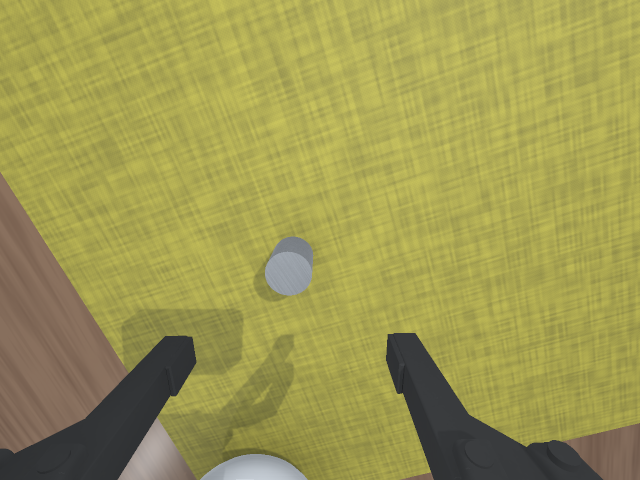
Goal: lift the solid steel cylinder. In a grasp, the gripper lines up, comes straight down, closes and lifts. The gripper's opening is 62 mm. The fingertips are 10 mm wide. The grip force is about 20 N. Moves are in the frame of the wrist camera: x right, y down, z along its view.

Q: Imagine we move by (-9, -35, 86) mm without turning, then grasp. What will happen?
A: It slips out as the fingers close.

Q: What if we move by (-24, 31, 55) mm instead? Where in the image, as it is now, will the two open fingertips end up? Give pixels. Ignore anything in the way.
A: (196, 367) and (315, 366)

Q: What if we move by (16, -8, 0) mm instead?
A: (244, 325) and (435, 323)

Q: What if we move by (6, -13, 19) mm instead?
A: (232, 297) and (390, 295)

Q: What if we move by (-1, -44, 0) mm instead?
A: (192, 212) and (383, 210)
